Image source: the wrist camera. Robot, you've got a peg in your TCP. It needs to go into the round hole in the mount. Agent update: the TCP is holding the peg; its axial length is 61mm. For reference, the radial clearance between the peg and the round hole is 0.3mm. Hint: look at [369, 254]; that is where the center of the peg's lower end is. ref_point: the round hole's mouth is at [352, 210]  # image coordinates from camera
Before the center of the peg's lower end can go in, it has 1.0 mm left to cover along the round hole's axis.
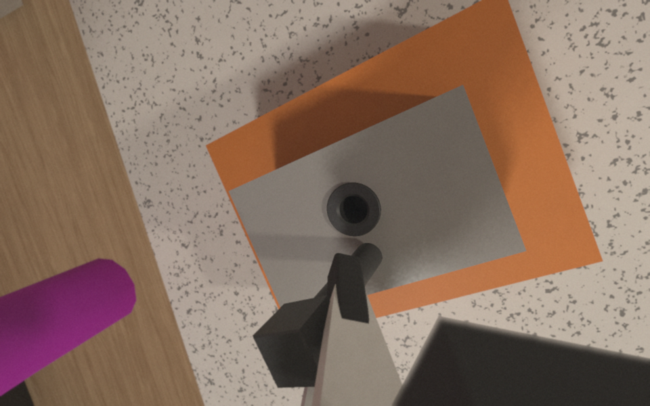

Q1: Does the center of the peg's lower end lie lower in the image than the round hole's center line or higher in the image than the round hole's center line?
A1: lower
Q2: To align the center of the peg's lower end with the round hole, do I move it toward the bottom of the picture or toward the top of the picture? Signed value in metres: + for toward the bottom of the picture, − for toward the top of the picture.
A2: -0.0168
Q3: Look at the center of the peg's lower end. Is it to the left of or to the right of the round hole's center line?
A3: right
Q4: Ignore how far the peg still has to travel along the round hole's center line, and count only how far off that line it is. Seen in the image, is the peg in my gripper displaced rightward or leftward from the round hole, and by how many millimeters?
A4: Rightward, 7.3 mm
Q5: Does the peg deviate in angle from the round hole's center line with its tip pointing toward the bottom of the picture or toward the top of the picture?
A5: up
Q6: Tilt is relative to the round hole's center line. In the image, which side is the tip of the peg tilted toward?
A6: Right
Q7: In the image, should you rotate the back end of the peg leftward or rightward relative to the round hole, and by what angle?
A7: Rightward, 9°
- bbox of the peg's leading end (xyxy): [359, 244, 380, 264]
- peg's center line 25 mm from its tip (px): [345, 286]
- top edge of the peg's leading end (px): [369, 244]
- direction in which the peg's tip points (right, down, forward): [0.43, -0.29, 0.85]
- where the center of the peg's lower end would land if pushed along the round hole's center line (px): [370, 253]
